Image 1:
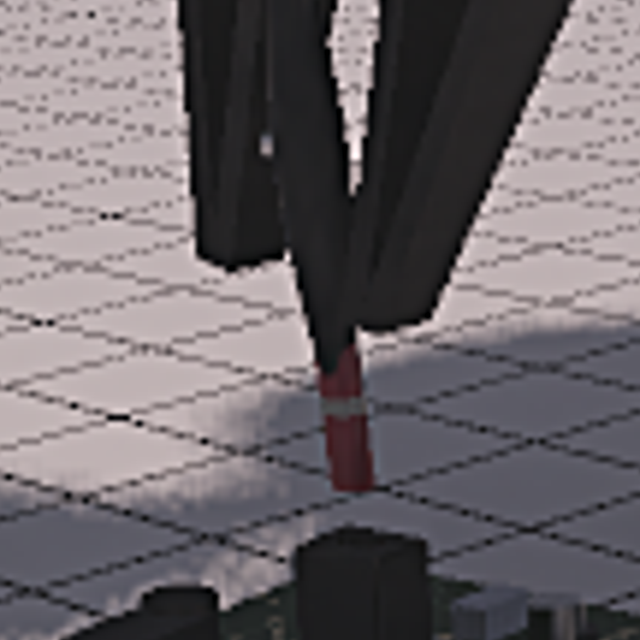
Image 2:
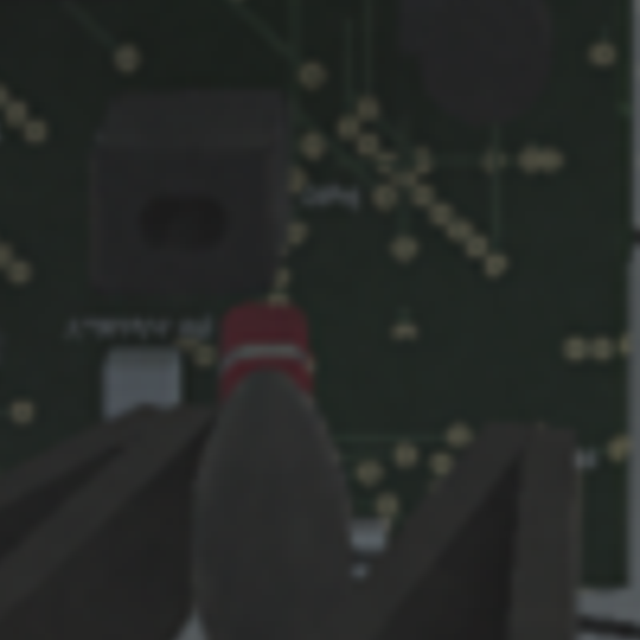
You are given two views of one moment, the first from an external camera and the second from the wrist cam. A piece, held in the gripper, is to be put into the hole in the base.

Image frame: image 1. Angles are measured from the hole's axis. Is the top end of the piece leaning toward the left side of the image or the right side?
Left side

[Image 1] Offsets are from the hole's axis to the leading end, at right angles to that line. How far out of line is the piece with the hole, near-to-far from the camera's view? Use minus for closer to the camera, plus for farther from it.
+5.3 mm

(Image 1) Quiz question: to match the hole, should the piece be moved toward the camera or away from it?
Toward it

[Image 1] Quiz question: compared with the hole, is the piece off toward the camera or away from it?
Away from it

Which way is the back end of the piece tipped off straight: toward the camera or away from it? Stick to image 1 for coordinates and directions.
The back end is tipped away from the camera.

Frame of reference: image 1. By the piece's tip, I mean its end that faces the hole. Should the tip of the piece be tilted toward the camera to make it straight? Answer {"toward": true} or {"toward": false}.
{"toward": false}
